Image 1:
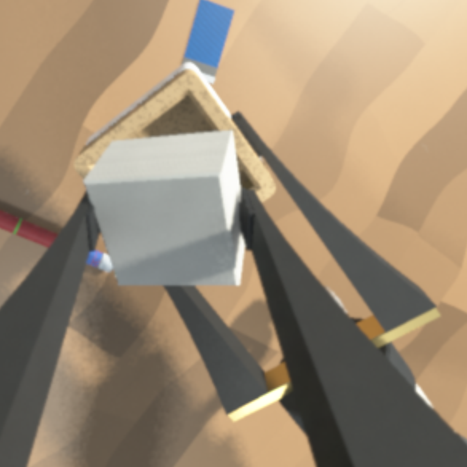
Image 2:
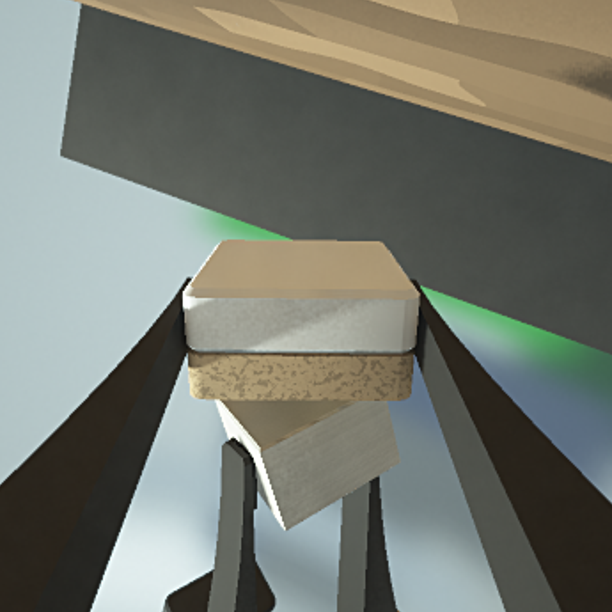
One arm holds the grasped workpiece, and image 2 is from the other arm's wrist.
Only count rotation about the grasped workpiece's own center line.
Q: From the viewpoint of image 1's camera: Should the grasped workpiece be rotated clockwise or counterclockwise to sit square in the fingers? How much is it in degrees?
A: 11° clockwise
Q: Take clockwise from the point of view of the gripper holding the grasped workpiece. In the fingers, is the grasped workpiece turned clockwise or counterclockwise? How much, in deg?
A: 11° counterclockwise
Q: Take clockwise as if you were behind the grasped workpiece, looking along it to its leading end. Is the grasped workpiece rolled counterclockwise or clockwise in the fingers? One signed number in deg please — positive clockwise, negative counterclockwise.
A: -11
